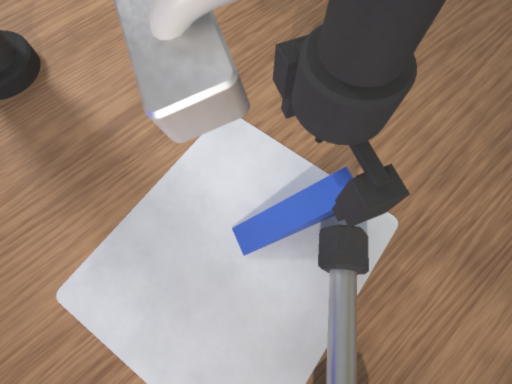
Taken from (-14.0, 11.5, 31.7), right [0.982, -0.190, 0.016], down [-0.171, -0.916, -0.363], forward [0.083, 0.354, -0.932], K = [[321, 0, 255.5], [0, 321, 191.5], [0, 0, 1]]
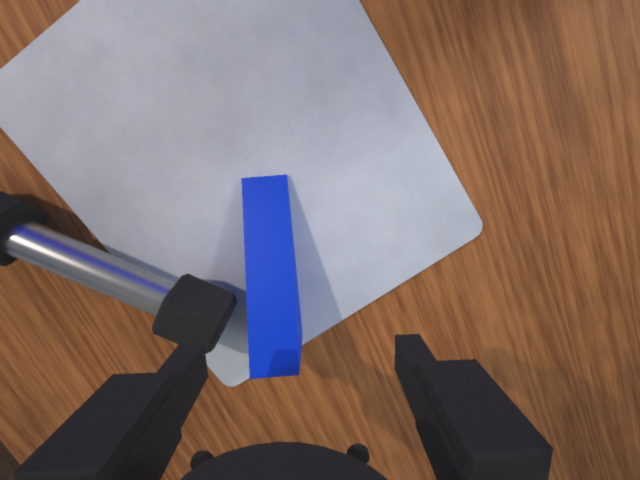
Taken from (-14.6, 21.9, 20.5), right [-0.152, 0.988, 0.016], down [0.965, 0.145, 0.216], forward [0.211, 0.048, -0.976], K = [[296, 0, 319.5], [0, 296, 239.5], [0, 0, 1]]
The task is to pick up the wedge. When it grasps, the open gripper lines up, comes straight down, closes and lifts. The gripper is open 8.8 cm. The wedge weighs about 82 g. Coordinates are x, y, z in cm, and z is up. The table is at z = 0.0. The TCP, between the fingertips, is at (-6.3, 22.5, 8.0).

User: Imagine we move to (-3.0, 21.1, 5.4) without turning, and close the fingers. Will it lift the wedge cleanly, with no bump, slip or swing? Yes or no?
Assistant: No

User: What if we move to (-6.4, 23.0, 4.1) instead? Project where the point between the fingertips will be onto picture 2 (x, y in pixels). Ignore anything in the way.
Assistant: (313, 315)

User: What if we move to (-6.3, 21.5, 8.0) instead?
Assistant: (280, 351)

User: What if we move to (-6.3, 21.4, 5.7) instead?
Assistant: (284, 326)

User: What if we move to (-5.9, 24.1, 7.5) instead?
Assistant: (333, 359)
